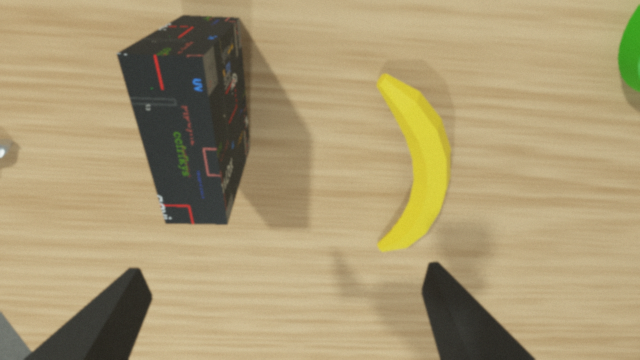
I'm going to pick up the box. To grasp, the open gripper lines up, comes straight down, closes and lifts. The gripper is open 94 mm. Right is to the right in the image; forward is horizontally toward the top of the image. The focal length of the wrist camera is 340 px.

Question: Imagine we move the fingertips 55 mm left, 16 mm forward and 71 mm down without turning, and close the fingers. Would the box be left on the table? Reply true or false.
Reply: false

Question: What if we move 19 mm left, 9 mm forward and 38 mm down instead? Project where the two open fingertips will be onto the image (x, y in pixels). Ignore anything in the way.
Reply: [130, 192] and [358, 189]

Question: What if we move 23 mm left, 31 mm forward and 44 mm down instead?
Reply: [107, 138] and [349, 135]

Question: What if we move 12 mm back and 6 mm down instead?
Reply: [162, 289] and [414, 284]

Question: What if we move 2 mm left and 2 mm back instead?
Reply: [142, 285] and [418, 279]

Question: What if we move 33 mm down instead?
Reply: [178, 216] and [403, 213]
